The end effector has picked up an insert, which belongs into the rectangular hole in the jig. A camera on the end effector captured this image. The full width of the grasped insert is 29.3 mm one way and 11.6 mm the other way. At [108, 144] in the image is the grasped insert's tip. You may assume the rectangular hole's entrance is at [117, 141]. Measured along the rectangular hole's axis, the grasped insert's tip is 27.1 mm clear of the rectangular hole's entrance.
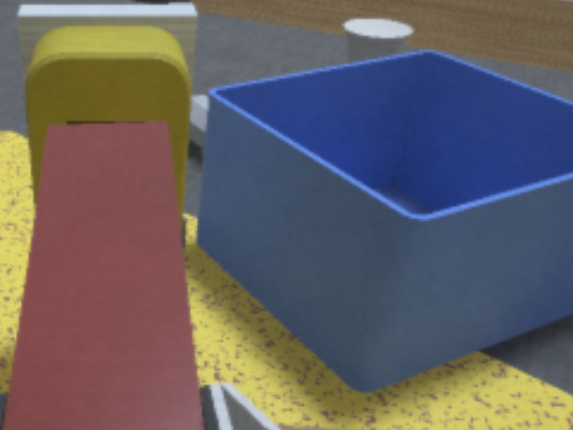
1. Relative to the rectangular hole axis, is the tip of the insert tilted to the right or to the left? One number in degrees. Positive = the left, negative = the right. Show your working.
Tip at [108, 144]
50 mm back along its center line: [107, 270]
If it were straight, that would be at [110, 253]
The difference has a component of 4.2 px to the left
At about 5.11 px/mm, that's 4.2 / 5.11 = 0.8 mm
Its back end leans asin(0.8 / 50) = 1° that way, so its tip points to the right
Final answer: -1

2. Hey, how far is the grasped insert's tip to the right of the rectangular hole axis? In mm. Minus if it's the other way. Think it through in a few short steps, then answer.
Tip at [108, 144], rectangular hole at [117, 141]
Gap along the axis ≈ 27.1 mm
Pushed straight in, it lands at [108, 104]
Its miss has a component of 8.6 px to the left
Scale that way ≈ 3.49 px/mm
Offset = 8.6 / 3.49 = 2.5 mm
Final answer: -2.5

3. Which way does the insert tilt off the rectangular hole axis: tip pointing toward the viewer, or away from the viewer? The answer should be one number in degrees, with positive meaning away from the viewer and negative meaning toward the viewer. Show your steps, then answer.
If it were straight, the insert would be seen about 24° from end-on
It's seen about 28° from end-on
Its back end leans 28 - 24 = 4° away from the viewer, so its tip points toward the viewer
Final answer: -4

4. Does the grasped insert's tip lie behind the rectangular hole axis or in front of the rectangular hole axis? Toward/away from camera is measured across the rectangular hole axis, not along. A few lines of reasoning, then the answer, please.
Tip at [108, 144], rectangular hole at [117, 141]
Gap along the axis ≈ 27.1 mm
Pushed straight in, it lands at [108, 104]
Its miss has a component of 37.2 px toward the viewer
Scale that way ≈ 3.4 px/mm
Offset = 37.2 / 3.4 = 10.9 mm
Final answer: In front

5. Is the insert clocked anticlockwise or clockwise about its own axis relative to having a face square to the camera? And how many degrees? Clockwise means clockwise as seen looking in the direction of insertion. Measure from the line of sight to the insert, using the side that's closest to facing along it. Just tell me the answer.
Anticlockwise, 3 degrees
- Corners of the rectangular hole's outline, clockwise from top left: [66, 121], [169, 120], [167, 160], [67, 160]
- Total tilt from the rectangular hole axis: 5 degrees
